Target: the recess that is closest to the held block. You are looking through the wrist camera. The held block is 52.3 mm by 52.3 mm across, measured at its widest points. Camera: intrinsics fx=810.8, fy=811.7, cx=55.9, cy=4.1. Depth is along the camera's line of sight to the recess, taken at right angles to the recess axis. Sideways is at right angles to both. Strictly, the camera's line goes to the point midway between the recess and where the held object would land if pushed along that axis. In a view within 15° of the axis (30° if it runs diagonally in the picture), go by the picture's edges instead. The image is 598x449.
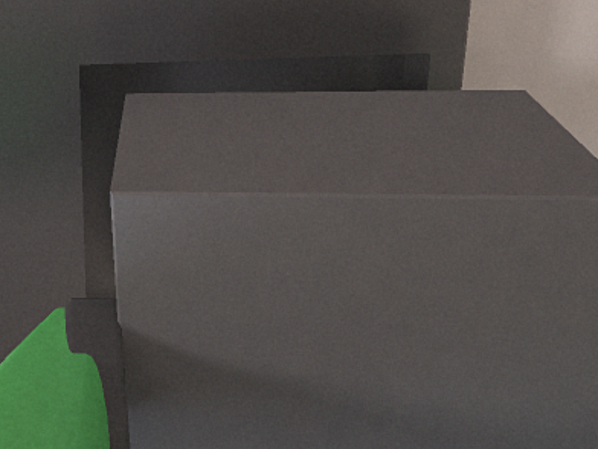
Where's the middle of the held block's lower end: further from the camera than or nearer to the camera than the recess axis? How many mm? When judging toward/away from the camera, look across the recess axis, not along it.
Further, 3.0 mm

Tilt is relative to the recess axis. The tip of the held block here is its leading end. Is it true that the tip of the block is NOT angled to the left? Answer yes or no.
yes

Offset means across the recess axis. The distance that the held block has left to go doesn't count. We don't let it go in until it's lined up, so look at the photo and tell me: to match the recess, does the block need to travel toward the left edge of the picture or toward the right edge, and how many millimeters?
Toward the left edge, 6.0 mm

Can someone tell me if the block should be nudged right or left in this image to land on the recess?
It should be nudged left.

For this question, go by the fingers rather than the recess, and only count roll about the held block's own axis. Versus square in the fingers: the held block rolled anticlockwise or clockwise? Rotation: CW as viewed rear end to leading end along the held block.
Anticlockwise

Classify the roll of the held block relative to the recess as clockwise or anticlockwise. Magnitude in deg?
Anticlockwise, 2 degrees
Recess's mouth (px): (249, 215)
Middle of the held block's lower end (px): (314, 257)
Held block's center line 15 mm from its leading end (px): (332, 325)
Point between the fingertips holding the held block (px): (337, 324)
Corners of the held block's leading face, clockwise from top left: (126, 92), (523, 88), (492, 414), (141, 397)
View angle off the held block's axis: 34 degrees
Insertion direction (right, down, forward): [0.00, -0.27, 0.96]
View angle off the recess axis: 33 degrees
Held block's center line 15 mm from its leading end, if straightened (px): (349, 325)
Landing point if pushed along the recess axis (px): (291, 215)
